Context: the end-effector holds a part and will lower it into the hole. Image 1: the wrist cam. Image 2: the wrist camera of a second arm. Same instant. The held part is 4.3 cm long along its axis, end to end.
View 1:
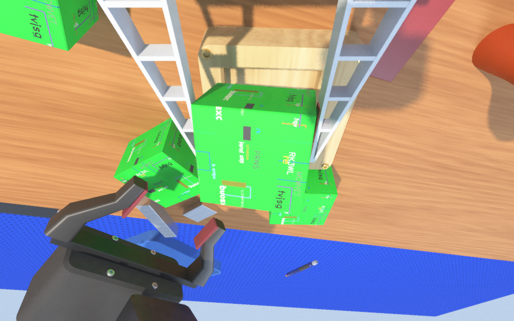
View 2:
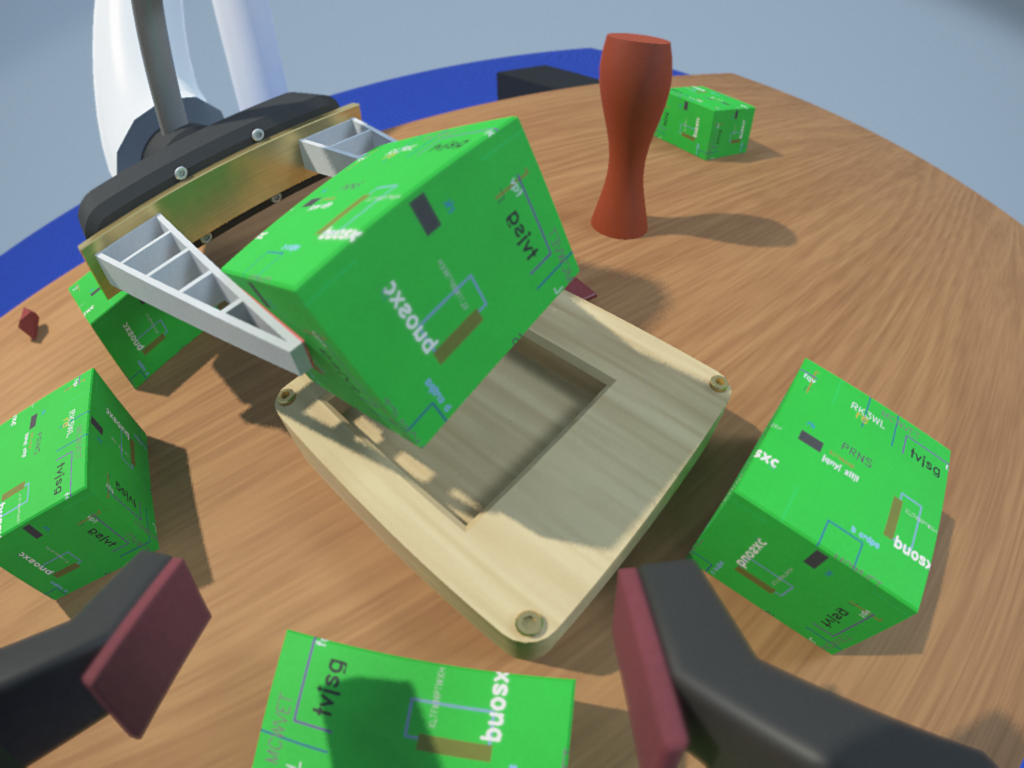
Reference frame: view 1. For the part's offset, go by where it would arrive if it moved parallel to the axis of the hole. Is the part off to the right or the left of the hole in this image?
The left

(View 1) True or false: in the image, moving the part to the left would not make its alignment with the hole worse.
False

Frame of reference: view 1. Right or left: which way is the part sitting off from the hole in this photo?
left

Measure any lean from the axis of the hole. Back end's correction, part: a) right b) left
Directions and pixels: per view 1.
a

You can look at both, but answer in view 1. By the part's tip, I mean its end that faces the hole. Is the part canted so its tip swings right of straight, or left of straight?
Right

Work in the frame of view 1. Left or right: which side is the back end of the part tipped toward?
Left

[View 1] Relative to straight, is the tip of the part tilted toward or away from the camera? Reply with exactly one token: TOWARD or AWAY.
AWAY

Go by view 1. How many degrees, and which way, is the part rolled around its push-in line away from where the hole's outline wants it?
2° counterclockwise.

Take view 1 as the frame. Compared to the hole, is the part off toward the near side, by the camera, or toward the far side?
Toward the near side, 3.9 mm.

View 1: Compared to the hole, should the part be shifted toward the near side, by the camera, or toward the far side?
Toward the far side, 3.9 mm.
